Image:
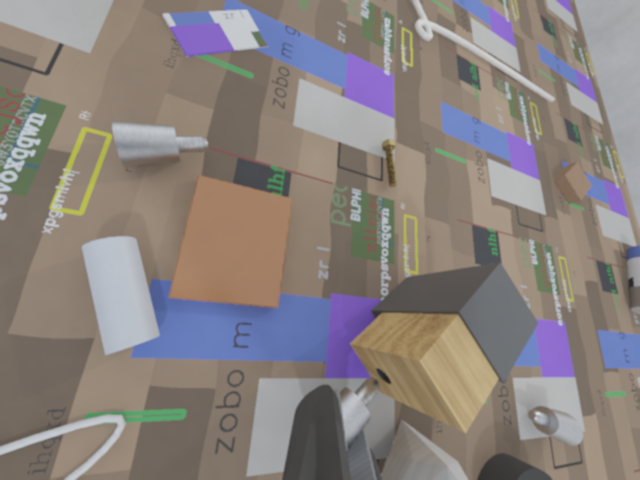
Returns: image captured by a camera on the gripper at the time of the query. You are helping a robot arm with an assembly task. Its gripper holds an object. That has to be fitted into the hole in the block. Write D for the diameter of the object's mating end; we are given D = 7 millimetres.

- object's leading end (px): (376, 381)
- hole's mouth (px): (383, 376)
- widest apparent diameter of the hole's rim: 19 px
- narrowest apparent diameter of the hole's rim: 6 px
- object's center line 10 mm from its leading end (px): (361, 398)
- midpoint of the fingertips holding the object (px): (334, 421)
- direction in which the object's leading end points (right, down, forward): [0.75, -0.49, 0.45]
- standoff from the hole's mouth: 2.3 mm
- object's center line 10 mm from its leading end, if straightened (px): (361, 398)
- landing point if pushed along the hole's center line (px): (379, 377)
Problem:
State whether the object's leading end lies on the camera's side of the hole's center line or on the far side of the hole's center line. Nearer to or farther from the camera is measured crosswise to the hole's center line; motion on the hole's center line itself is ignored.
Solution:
far side
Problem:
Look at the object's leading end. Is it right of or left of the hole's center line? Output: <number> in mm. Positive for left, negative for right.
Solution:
+0.8
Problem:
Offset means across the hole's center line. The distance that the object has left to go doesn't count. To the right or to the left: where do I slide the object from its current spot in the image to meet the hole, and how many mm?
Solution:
To the right, 0.8 mm
